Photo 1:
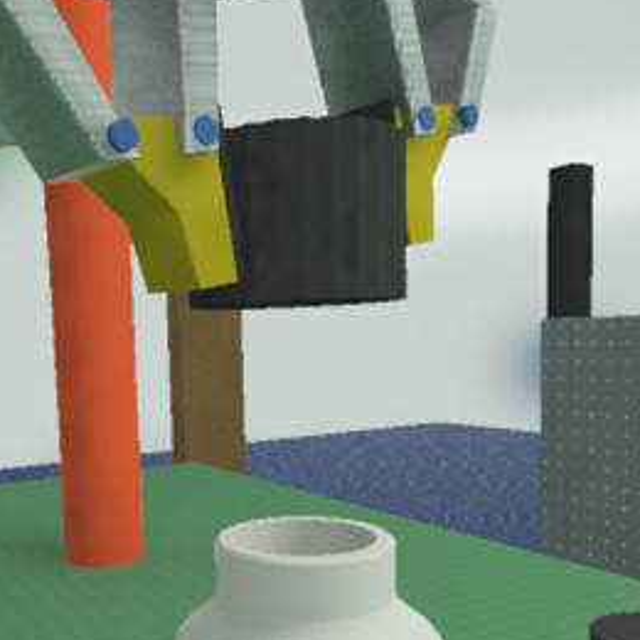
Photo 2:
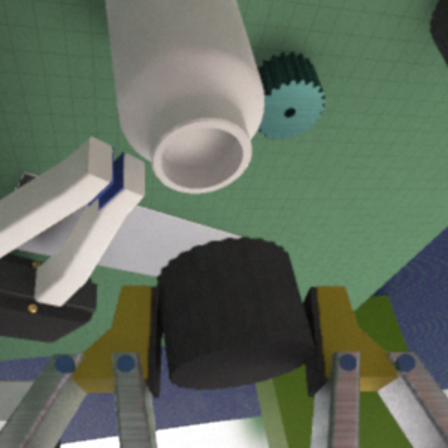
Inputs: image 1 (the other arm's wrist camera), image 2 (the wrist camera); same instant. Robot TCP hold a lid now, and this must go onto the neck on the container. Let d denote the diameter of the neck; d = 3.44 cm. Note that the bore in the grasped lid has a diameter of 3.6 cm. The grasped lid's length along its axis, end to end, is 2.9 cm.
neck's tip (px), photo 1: [303, 536]
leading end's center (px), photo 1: [295, 304]
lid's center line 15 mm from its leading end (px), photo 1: [293, 223]
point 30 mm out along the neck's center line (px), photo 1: [300, 382]
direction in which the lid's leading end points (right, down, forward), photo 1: [0.04, 0.99, 0.10]
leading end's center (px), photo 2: [224, 275]
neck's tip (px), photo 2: [202, 160]
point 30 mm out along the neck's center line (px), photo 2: [217, 234]
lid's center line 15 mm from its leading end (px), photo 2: [233, 321]
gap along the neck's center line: 0.0447 m
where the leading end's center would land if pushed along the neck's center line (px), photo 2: [200, 161]
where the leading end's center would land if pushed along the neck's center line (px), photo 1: [300, 536]
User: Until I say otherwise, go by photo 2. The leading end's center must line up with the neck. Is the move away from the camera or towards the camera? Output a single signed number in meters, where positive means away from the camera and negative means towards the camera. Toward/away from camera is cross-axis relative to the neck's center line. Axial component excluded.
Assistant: 0.0001
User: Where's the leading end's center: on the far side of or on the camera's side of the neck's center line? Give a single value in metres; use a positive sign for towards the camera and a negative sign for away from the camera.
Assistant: 0.0001
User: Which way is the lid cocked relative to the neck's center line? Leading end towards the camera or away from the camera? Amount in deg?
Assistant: 0 deg
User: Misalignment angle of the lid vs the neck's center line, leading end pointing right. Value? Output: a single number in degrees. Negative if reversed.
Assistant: 0
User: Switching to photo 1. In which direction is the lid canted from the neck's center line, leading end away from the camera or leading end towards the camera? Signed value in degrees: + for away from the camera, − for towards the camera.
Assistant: 0
